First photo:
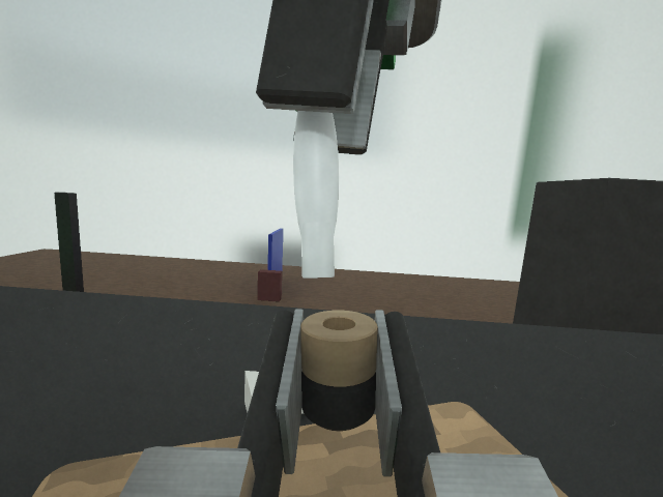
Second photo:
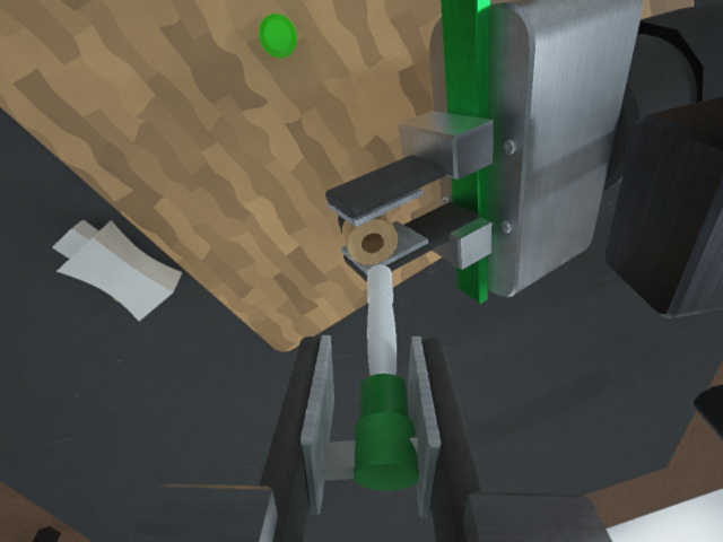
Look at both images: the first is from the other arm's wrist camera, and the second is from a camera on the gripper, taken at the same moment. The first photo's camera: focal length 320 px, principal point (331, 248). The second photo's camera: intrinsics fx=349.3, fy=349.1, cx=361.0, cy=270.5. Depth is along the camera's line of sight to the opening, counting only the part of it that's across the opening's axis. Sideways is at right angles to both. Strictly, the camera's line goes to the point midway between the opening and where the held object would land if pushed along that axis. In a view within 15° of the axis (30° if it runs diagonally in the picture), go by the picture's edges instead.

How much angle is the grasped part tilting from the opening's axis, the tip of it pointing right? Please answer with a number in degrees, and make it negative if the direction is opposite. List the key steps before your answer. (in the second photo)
Tip at (379, 273)
50 mm back along its center line: (384, 408)
If it were straight, that would be at (432, 395)
The difference has a component of 50.4 px left
At about 4.31 px/mm, that's 50.4 / 4.31 = 11.7 mm
Its tail end leans asin(11.7 / 50) = 14° that way, so its tip points right
Answer: 14
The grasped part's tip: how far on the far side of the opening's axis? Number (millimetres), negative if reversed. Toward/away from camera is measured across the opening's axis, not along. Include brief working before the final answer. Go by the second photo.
The second photo: tip at (379, 273), opening at (372, 243)
The first photo: tip at (318, 277), opening at (339, 323)
Let g be the gap along the axis, d the offset away from the second photo's camera, and s the offset to the right in the second photo
s ≈ -2.1 mm
In the second photo it looks 10.3 mm out along the axis: 0.54 g + 0.84 d + 0.01 s = 10.3
In the first photo it looks 11.0 mm out along the axis: 0.92 g - 0.06 d - 0.38 s = 11.0
Solving: g = 11.4 mm, d = 5.0 mm
Answer: 5.0
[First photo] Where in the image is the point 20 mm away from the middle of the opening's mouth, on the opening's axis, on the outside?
(339, 244)
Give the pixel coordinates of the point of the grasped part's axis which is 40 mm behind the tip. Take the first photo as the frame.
(315, 121)
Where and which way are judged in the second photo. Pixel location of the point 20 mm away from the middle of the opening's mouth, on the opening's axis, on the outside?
(387, 274)
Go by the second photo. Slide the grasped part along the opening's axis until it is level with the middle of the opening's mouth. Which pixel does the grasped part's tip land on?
(372, 256)
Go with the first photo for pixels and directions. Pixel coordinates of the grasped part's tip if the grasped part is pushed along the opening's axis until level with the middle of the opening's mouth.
(318, 320)
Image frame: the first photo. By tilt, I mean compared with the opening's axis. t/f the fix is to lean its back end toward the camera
true
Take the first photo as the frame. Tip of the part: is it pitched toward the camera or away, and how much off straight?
Toward, 13°
